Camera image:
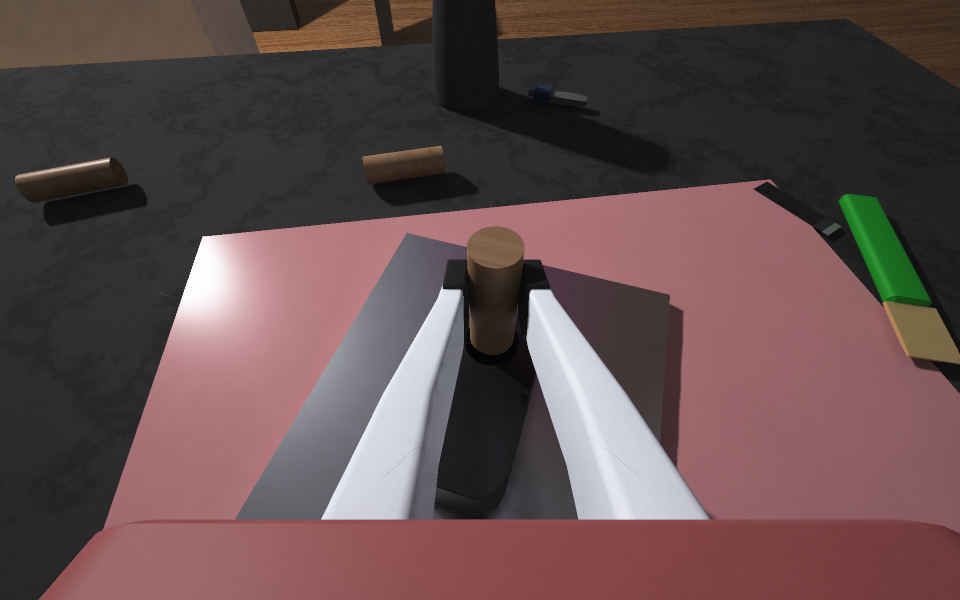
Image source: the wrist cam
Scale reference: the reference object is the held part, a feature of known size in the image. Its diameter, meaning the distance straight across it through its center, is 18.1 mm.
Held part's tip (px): x=491, y=335
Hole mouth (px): x=491, y=341
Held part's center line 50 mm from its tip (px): x=495, y=252
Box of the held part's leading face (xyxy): [470, 317, 513, 355]
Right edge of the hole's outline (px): x=518, y=342
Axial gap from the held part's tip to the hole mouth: 1.2 mm
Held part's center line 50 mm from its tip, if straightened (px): x=495, y=252
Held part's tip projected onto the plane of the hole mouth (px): x=491, y=337
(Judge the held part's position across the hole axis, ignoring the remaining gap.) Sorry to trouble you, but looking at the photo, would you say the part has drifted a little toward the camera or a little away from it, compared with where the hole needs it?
away
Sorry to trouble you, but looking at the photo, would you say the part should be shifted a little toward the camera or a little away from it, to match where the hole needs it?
toward
